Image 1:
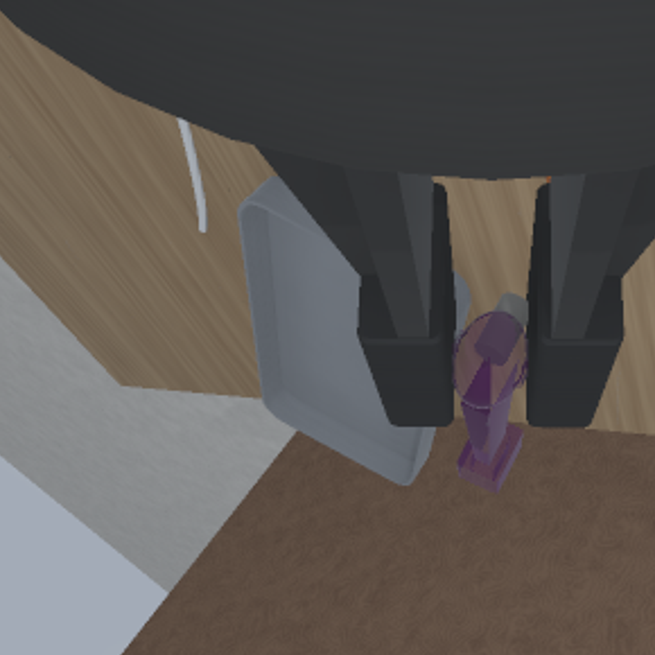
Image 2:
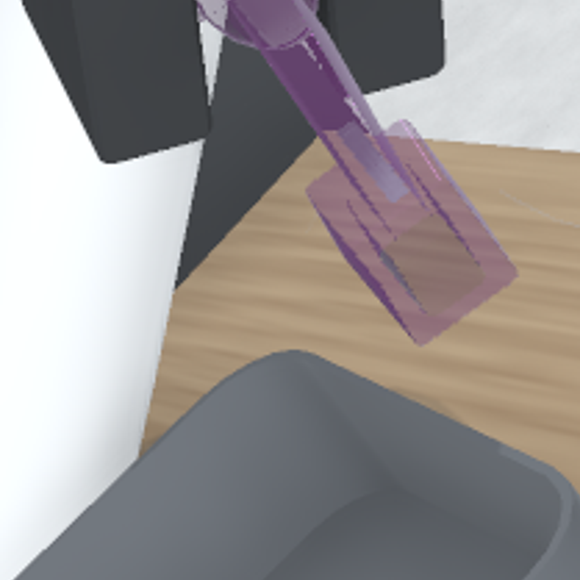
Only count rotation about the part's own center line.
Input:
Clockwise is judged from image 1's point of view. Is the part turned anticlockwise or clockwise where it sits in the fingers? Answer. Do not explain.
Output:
Clockwise
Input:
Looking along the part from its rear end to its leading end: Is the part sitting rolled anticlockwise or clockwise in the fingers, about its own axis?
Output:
Clockwise
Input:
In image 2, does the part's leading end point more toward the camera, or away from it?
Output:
Toward
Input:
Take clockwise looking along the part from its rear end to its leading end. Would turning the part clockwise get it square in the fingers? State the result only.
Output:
No
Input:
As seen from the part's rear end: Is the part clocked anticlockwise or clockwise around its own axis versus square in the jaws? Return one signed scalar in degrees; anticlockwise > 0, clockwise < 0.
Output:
-26
